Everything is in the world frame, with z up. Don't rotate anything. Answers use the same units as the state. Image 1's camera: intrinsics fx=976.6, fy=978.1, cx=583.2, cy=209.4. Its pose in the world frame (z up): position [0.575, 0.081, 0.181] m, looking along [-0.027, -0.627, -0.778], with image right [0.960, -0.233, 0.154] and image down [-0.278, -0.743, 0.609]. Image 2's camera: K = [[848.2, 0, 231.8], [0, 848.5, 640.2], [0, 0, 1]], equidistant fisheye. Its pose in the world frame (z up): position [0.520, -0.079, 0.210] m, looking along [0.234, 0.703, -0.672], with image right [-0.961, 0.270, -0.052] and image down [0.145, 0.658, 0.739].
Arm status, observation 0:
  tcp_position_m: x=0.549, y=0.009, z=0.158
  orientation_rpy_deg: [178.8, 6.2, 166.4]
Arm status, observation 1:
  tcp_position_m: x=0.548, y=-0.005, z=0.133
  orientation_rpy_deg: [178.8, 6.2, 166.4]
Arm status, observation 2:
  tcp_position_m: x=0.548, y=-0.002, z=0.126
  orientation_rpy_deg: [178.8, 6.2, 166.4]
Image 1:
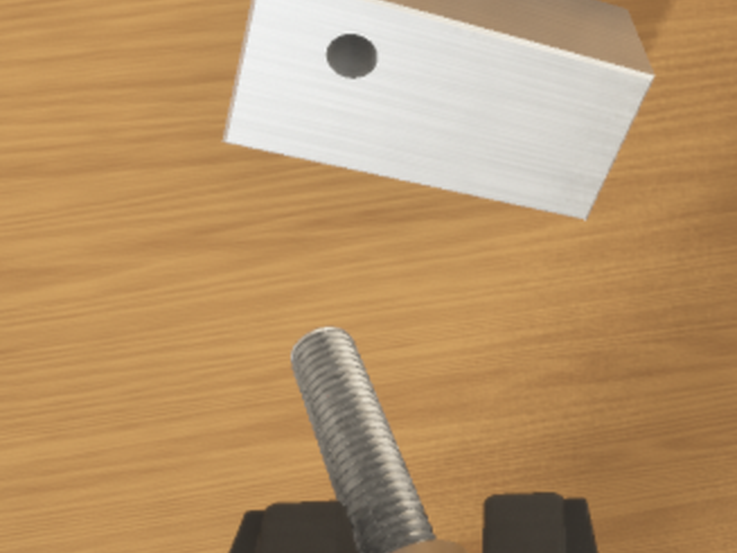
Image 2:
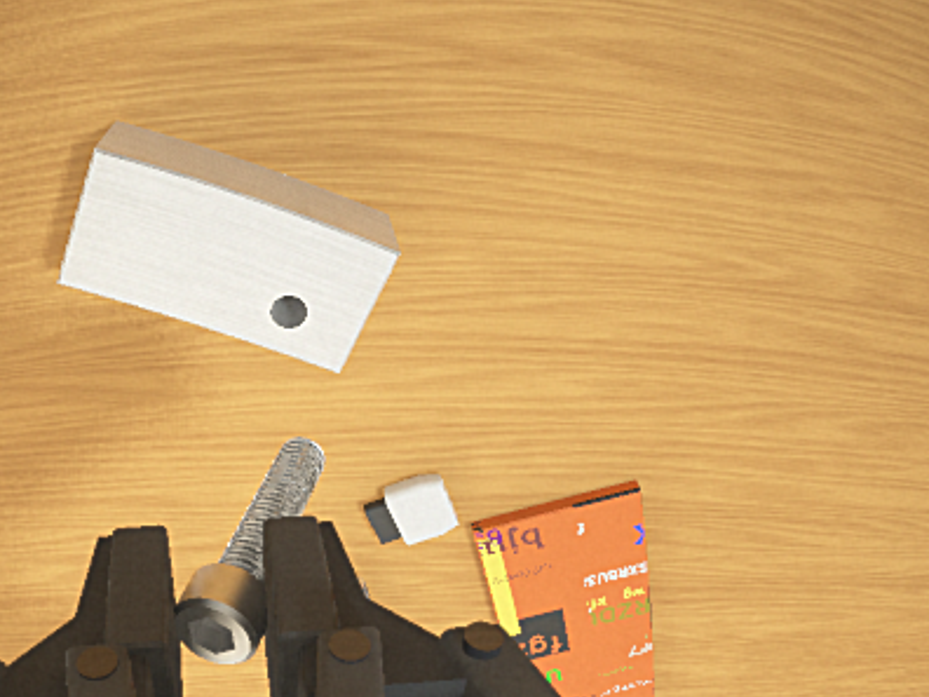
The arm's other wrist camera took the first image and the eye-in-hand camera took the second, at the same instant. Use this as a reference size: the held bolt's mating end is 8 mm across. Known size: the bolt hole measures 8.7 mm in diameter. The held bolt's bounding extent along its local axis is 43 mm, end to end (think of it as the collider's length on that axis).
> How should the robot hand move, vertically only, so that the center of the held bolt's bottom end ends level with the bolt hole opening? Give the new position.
x=0.548, y=-0.002, z=0.061
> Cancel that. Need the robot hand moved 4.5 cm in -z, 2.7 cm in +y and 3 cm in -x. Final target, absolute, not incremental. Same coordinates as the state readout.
x=0.518, y=0.025, z=0.081
